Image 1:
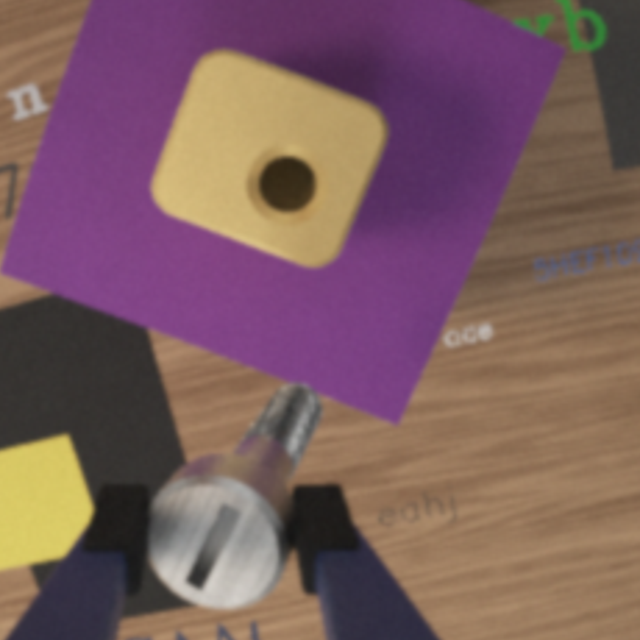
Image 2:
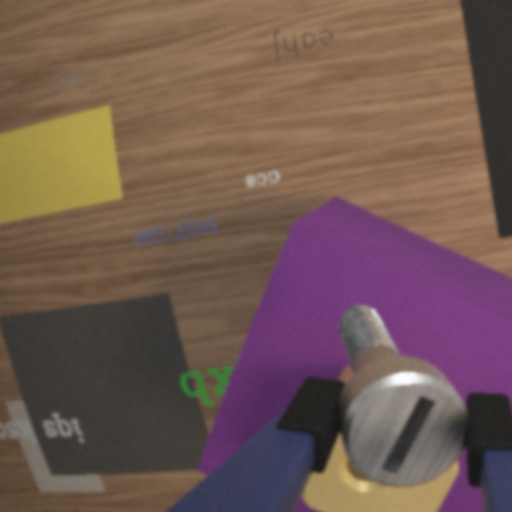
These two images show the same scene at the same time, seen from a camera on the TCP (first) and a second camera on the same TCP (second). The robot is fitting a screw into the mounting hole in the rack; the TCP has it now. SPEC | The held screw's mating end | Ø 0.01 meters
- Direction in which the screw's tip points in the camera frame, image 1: [0.24, -0.39, 0.89]
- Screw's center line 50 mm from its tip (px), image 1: (228, 521)

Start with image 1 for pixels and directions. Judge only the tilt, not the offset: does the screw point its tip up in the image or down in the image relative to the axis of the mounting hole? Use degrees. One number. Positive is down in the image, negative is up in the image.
0
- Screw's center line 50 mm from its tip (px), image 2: (397, 413)
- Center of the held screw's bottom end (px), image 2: (359, 324)
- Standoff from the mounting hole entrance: 2.1 mm

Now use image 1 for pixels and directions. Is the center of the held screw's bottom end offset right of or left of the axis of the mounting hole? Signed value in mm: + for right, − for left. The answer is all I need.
2.4

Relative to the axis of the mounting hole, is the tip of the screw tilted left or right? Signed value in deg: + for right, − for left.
10

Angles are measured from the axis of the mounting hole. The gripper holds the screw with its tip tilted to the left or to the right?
The tip is tilted to the right.
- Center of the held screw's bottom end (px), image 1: (297, 407)
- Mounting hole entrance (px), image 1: (287, 185)
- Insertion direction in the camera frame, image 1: [0.07, -0.40, 0.92]
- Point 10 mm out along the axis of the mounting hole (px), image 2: (364, 489)
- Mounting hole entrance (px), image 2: (366, 469)
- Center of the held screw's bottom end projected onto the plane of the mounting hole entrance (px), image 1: (297, 403)
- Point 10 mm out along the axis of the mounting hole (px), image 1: (286, 189)

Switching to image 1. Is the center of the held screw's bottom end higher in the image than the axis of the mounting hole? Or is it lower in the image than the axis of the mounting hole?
Lower

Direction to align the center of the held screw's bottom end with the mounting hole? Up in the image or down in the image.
Up
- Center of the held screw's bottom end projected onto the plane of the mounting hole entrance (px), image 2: (360, 321)

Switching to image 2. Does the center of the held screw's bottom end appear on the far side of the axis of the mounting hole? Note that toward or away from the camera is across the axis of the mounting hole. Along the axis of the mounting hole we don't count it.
No

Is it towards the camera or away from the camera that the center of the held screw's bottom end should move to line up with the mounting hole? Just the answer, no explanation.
Away
